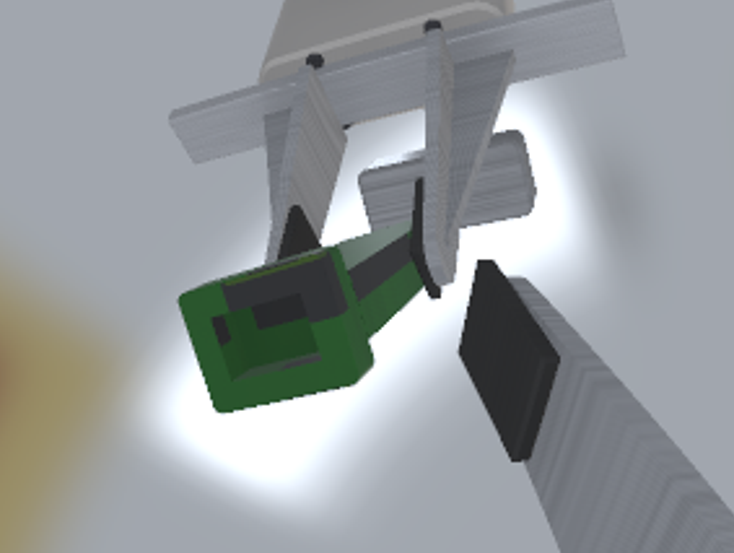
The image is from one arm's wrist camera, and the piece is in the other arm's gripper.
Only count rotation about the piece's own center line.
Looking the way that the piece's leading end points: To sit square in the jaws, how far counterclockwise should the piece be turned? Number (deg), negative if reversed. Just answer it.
+5
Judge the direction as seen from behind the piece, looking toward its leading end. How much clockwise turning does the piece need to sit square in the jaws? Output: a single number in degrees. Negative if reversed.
-5
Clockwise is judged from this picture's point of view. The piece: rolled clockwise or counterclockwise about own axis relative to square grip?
counterclockwise
